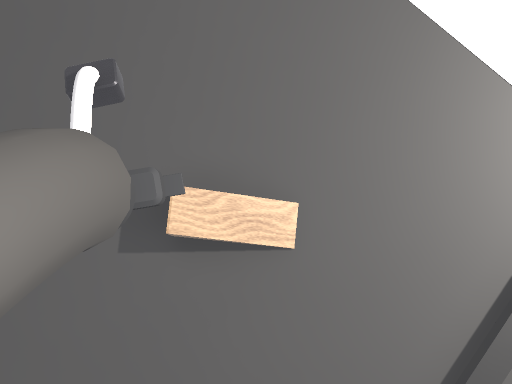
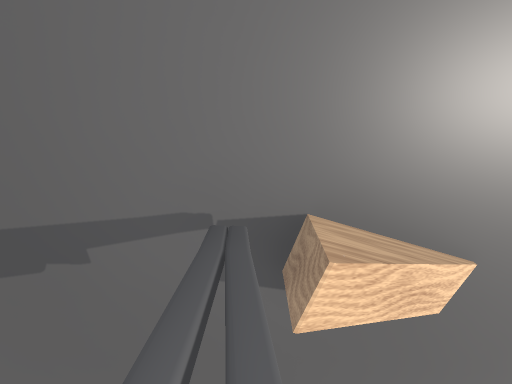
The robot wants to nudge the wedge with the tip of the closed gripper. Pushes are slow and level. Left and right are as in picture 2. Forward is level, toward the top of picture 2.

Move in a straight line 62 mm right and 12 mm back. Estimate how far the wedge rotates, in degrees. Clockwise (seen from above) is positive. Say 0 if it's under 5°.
13

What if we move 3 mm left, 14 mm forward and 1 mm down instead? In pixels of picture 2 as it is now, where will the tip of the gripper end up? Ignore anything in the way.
(221, 208)

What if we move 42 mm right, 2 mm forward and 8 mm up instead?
(313, 238)
